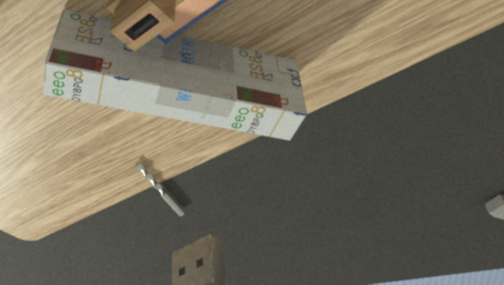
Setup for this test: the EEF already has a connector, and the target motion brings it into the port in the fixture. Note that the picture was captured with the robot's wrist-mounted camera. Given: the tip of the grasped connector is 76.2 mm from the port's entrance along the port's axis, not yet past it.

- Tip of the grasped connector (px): (196, 246)
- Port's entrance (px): (141, 27)
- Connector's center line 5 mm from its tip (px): (197, 267)
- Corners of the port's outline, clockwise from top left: (123, 32), (149, 12), (160, 21), (134, 41)
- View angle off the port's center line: 38°
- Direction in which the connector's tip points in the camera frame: [-0.05, -0.70, 0.71]
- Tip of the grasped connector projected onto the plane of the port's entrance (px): (199, 38)
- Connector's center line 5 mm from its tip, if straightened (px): (196, 267)
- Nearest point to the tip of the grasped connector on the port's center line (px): (110, 236)
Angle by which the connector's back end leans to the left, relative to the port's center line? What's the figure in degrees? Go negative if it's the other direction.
-3
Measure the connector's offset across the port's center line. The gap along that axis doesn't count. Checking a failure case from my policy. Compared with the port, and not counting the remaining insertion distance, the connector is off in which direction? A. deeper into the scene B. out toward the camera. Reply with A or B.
A
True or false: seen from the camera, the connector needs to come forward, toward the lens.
True
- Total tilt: 3°
